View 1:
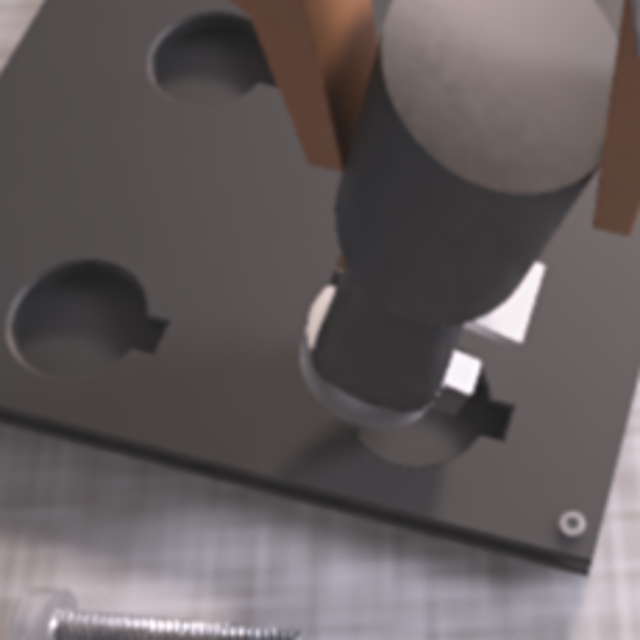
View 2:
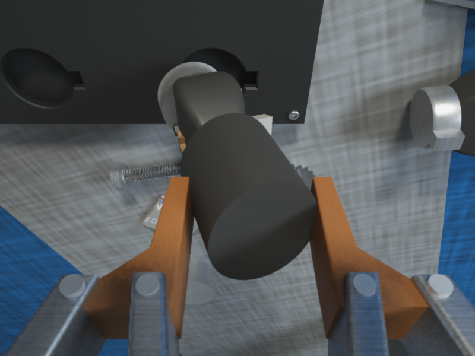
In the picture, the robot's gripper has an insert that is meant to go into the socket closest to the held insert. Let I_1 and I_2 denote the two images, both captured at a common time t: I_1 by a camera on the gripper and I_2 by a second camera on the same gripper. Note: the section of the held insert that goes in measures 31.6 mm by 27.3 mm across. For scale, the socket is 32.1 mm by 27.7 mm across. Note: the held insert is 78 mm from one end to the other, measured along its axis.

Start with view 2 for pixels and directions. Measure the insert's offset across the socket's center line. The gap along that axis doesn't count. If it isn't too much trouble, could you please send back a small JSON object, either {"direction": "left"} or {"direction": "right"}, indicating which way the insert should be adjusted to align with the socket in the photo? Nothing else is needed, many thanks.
{"direction": "right"}
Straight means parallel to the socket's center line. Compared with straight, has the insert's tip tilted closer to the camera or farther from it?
Farther from the camera.
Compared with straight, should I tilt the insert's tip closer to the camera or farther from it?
Closer to the camera.
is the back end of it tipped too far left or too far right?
right
